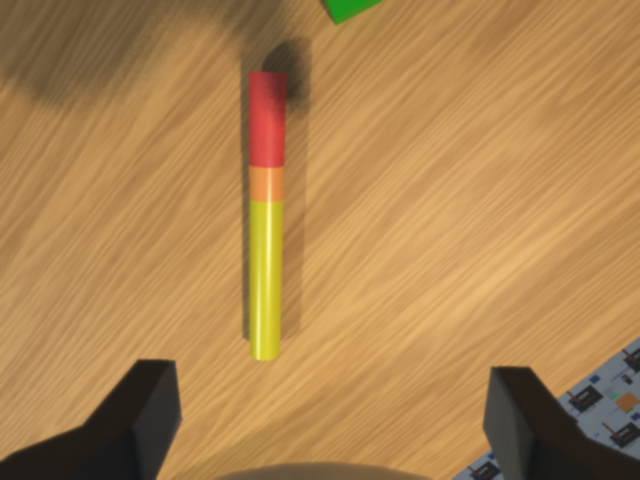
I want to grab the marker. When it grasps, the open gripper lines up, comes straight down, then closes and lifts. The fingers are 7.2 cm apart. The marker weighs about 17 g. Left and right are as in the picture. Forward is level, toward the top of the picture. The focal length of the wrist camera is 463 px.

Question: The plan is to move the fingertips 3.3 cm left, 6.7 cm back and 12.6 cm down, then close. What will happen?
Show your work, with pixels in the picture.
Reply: Open fingertips: (204, 345) and (337, 347)
Their height above the table: 0.3 cm
Way in: clear.
The fingers overlap it by 1.3 cm from their tips.
Width at the pads: 1.5 cm
Once gripped, the pads press on it head-on.
Weight: about 17 g
Center of mass: (266, 225), 6.8 cm horizontally from the middle of where it's gripped
The pads can hold that.
Answer: It's held firmly, and lifts cleanly.
